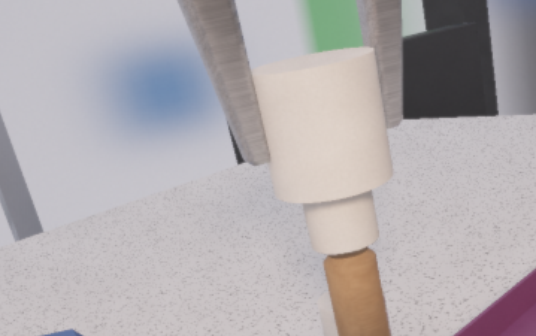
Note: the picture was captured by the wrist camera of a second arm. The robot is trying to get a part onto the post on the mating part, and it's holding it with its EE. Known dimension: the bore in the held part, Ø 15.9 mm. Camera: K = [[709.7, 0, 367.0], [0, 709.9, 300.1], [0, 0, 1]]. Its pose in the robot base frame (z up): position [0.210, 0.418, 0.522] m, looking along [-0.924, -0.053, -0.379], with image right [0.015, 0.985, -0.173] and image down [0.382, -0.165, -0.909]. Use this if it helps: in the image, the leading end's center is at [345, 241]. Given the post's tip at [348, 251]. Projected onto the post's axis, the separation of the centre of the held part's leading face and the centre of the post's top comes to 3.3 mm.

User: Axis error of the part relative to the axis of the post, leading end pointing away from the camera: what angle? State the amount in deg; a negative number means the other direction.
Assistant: 2.7
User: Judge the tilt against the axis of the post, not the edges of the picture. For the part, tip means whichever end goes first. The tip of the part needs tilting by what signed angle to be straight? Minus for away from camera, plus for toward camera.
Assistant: +2.7°
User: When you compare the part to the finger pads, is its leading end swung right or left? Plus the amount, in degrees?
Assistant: 0.0°
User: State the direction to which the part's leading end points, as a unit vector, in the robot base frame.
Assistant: [-0.05, 0.00, -1.00]
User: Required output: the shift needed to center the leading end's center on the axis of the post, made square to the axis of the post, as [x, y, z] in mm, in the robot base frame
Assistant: [0.0, 0.1, 0.0]
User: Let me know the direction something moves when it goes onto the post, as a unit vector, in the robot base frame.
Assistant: [0.00, 0.00, -1.00]
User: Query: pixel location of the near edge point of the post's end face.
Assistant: [349, 257]
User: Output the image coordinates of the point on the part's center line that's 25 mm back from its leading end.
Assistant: [329, 156]
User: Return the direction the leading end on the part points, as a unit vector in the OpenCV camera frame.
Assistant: [0.17, 0.89, 0.42]
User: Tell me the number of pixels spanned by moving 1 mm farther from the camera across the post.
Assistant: 1.1
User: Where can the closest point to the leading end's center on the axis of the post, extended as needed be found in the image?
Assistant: [345, 240]
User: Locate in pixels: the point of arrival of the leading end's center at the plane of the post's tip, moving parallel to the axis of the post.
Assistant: [347, 251]
